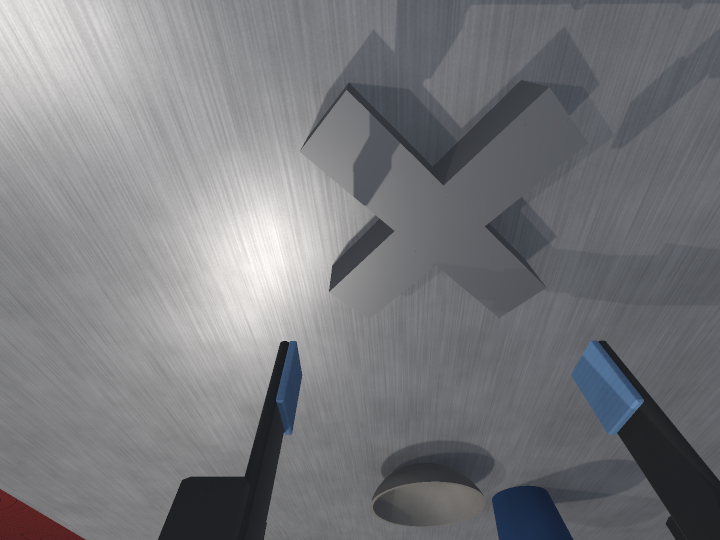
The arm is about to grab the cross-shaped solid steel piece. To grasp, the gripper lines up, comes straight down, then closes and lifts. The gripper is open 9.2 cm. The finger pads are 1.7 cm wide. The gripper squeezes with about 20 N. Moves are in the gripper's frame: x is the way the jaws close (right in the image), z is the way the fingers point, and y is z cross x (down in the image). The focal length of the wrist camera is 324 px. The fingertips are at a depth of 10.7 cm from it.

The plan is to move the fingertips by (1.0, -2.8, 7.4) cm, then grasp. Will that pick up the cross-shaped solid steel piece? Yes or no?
Yes

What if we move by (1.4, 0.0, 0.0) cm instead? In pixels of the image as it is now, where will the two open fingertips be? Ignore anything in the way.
(342, 357) and (622, 357)

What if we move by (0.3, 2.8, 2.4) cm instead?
(321, 355) and (530, 354)

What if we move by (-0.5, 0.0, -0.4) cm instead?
(283, 368) and (572, 368)

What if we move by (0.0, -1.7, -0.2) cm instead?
(293, 324) and (607, 324)

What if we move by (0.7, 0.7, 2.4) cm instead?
(327, 321) and (555, 321)

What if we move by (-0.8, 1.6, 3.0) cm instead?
(297, 327) and (509, 327)

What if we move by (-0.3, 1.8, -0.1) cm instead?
(297, 392) and (553, 392)
